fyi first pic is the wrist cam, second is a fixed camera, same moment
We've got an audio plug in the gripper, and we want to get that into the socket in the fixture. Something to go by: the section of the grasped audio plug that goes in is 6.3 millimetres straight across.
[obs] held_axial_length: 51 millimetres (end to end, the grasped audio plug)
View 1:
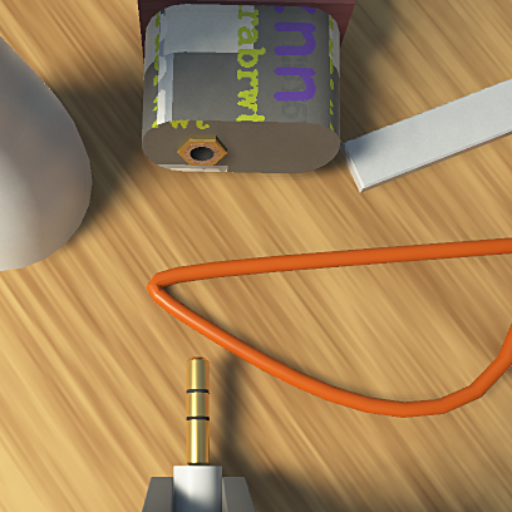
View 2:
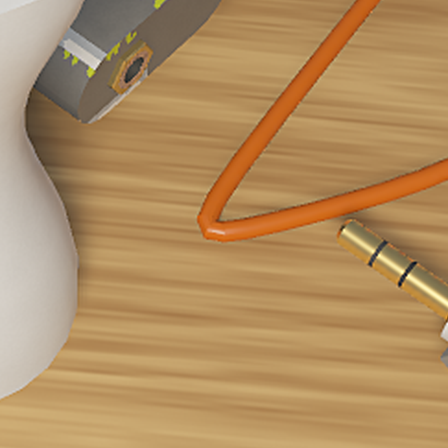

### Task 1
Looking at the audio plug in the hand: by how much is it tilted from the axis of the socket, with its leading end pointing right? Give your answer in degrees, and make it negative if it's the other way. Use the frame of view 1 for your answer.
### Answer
-1
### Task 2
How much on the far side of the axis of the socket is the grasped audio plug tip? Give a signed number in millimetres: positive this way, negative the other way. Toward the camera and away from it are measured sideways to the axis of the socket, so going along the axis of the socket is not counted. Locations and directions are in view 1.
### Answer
+4
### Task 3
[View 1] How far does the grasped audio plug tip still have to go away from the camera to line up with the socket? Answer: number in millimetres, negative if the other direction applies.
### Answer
-4
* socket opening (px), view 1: [201, 153]
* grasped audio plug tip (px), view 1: [197, 358]
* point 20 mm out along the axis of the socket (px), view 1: [200, 220]
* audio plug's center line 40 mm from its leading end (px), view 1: [197, 502]
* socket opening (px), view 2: [133, 69]
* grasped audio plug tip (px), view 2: [342, 228]
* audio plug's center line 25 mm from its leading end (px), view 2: [439, 296]
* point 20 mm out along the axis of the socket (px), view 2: [203, 118]
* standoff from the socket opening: 59 mm
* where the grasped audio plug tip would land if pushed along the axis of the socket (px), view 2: [132, 80]
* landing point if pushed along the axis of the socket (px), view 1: [201, 161]
